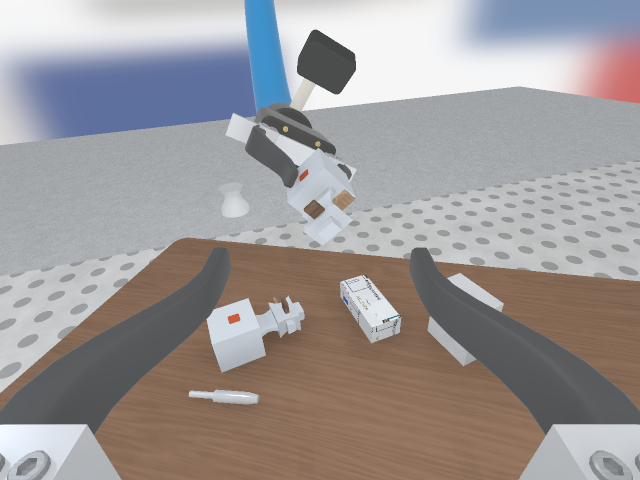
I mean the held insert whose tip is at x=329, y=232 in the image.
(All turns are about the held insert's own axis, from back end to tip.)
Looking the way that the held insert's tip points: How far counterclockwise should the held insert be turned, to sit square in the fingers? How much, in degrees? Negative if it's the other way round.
-18

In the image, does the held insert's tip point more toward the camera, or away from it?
Toward

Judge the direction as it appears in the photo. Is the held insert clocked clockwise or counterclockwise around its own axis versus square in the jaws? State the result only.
Clockwise

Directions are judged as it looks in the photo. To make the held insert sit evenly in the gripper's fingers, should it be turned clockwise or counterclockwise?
Counterclockwise
